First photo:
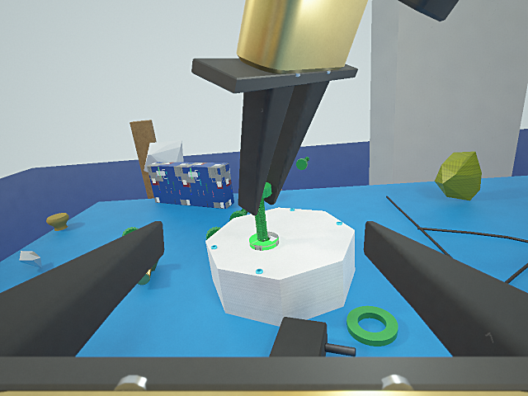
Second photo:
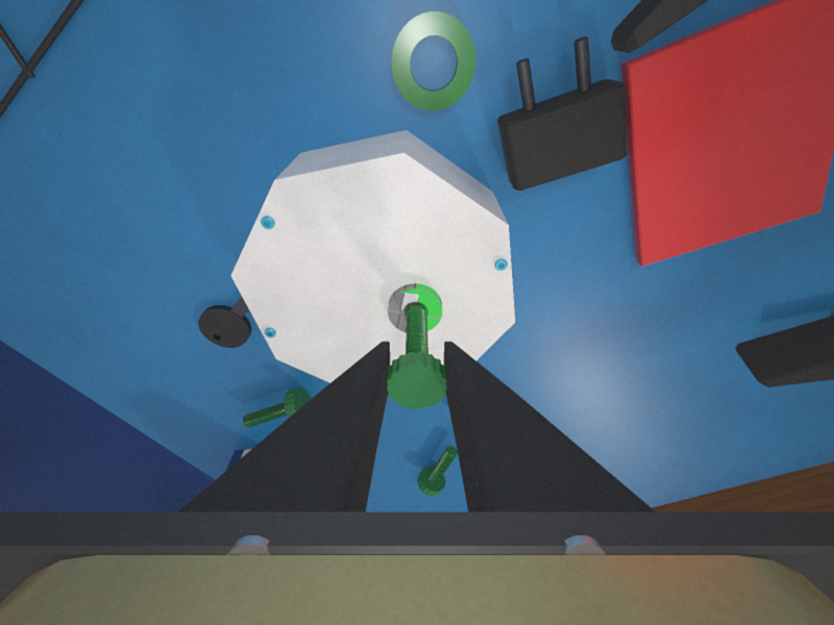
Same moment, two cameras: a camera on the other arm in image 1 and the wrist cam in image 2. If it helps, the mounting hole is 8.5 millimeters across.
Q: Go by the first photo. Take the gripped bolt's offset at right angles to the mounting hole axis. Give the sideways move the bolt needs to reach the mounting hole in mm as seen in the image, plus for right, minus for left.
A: +1 mm

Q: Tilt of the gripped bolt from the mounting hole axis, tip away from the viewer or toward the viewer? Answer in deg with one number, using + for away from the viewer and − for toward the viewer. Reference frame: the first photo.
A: 0.0
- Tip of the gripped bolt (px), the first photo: (262, 238)
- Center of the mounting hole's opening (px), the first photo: (263, 238)
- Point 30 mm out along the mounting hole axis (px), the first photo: (259, 199)
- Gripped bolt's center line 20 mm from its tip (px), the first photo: (259, 212)
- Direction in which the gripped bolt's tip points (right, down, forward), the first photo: [0.10, 0.93, 0.34]
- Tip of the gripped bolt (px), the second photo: (416, 313)
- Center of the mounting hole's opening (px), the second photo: (415, 312)
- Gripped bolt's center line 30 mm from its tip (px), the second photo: (416, 367)
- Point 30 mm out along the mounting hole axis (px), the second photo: (414, 365)
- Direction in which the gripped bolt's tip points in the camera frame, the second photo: [0.00, -0.58, 0.81]
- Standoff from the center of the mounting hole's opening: 0 mm
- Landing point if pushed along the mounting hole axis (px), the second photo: (416, 313)
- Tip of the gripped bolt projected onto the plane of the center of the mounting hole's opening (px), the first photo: (262, 238)

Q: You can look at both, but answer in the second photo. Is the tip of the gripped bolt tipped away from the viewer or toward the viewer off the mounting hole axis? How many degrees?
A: 0.0 degrees
